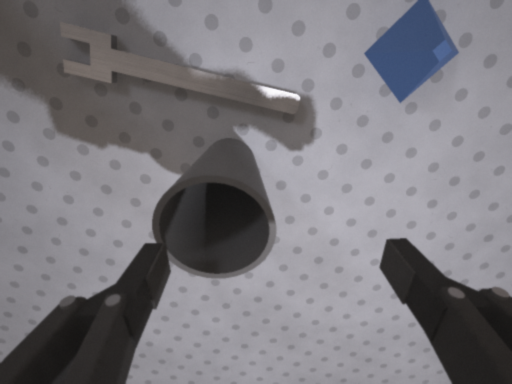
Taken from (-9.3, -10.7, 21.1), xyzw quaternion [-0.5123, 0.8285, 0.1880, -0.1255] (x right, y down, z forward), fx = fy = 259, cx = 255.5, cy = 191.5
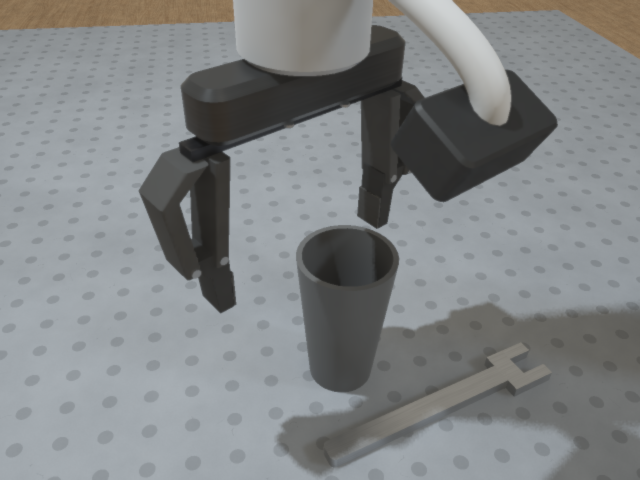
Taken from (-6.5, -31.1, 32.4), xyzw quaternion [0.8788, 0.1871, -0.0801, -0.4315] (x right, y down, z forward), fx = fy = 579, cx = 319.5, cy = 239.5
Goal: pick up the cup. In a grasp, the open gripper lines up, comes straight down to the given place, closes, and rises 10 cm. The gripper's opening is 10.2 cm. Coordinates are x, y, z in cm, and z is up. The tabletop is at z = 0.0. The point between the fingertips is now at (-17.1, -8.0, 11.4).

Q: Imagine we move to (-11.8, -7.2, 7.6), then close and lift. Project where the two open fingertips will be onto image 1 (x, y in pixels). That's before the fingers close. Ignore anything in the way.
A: (118, 145) and (310, 142)

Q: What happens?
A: It slips out as the fingers close.

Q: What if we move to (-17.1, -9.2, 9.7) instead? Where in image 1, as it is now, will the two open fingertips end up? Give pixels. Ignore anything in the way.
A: (196, 227) and (389, 224)

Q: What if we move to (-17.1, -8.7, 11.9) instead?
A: (177, 260) and (402, 255)

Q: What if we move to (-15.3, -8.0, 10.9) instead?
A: (149, 225) and (368, 221)

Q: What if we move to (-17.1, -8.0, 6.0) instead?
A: (192, 202) and (345, 200)

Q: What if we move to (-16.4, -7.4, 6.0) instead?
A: (177, 198) and (332, 195)

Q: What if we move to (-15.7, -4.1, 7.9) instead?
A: (117, 225) and (286, 222)

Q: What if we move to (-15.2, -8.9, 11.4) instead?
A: (160, 221) and (391, 216)

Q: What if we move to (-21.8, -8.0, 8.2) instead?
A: (224, 275) and (378, 272)
